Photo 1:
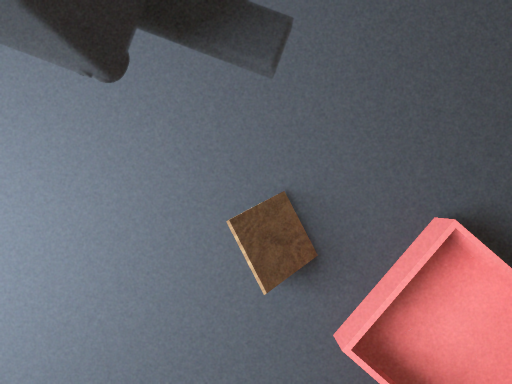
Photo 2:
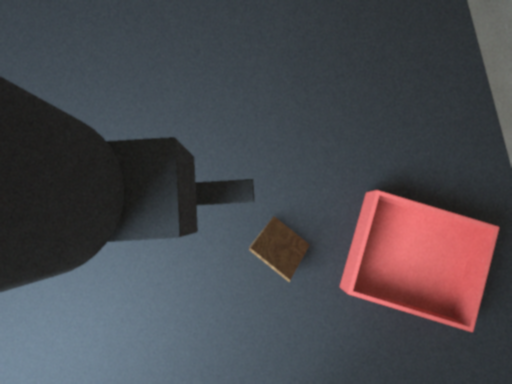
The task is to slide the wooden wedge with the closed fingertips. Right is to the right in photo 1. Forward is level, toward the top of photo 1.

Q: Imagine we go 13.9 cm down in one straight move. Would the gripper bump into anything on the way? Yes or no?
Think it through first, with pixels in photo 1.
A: Path of the gripper's tip: (89, 54) to (170, 126)
Height above the table: 19.3 cm to 5.4 cm
Nothing is in the way.
Answer: No
